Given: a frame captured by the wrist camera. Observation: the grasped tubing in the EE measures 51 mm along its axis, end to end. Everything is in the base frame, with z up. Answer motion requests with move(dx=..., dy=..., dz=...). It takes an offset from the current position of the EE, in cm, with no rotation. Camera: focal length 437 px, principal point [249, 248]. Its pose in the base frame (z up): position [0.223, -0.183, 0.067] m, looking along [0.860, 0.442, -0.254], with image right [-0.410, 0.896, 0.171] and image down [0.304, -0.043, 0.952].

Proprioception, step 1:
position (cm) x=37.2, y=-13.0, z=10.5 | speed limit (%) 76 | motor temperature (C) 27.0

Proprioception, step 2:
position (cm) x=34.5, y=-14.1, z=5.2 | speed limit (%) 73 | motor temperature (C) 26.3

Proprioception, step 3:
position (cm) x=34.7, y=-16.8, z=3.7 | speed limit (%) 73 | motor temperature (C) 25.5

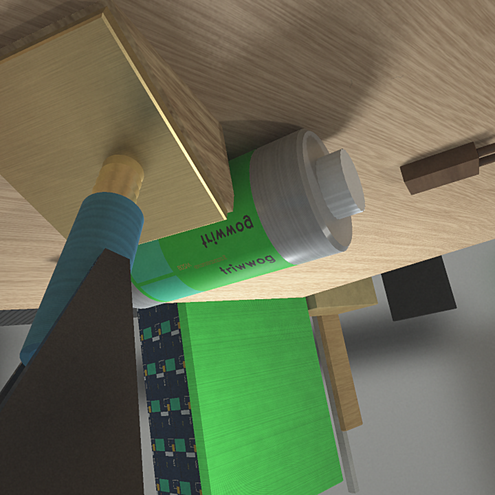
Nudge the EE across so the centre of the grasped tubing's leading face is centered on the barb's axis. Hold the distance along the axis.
move(dx=0.6, dy=-0.2, dz=0.2)
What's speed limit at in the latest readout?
73%
